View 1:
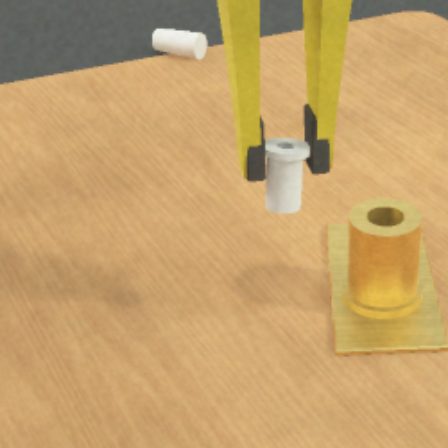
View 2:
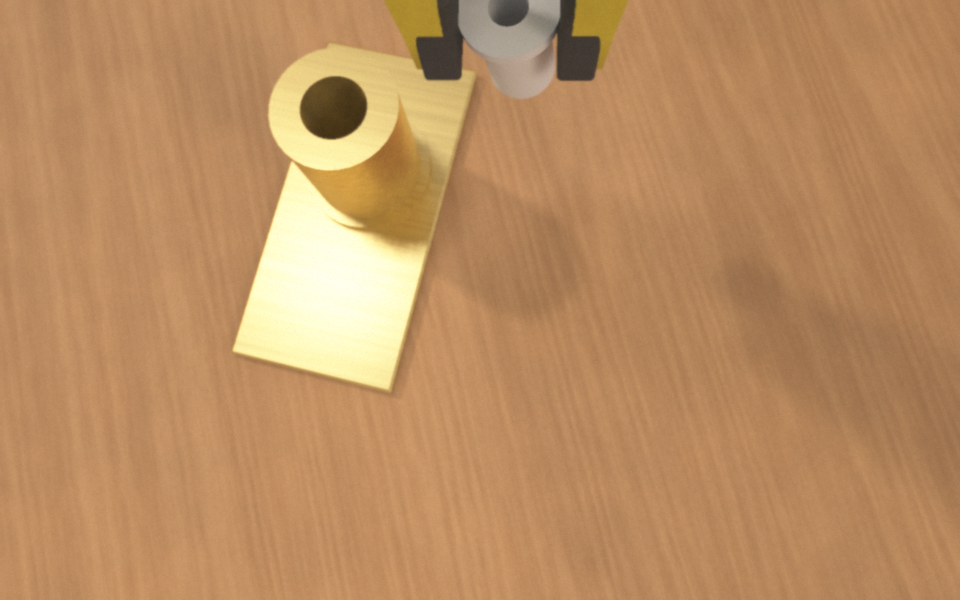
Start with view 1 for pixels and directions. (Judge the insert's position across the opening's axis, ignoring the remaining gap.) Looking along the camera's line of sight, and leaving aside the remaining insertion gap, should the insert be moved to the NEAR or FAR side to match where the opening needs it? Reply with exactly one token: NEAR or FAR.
FAR
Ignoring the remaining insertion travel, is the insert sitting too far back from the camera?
No.
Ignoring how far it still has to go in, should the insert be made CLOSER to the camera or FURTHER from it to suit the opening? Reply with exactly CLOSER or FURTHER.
FURTHER
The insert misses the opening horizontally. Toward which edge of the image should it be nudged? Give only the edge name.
right
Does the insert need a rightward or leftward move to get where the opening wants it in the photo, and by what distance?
Rightward, 31.9 mm
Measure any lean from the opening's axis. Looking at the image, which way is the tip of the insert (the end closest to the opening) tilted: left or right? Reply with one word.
left
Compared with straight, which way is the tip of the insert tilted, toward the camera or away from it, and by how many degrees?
Toward the camera, 7.4°
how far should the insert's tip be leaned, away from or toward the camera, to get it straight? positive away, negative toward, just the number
+7.4°
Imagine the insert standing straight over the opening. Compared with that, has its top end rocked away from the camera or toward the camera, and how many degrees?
Away from the camera, 7.4 degrees.
